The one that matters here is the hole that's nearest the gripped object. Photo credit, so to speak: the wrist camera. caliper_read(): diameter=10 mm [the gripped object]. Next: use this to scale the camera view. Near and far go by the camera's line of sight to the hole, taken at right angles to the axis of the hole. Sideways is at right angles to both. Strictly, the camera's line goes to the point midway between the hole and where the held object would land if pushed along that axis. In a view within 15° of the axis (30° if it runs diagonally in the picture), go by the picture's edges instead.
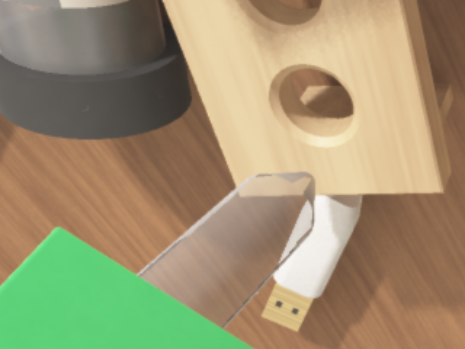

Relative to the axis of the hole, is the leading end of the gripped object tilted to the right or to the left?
Right
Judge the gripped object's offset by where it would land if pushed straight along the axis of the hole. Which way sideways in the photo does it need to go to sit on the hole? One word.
left
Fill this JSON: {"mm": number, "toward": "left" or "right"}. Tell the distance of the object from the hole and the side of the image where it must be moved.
{"mm": 4.1, "toward": "left"}
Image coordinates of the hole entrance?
x=314, y=107
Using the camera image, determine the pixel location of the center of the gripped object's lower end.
x=306, y=180
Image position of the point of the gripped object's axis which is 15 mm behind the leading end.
x=253, y=232
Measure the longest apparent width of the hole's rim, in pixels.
81
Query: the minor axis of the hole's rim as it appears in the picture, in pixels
61
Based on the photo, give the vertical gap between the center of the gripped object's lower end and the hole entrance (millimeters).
20.1
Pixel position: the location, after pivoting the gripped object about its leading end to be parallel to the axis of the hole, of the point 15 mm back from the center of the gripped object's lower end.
x=270, y=241
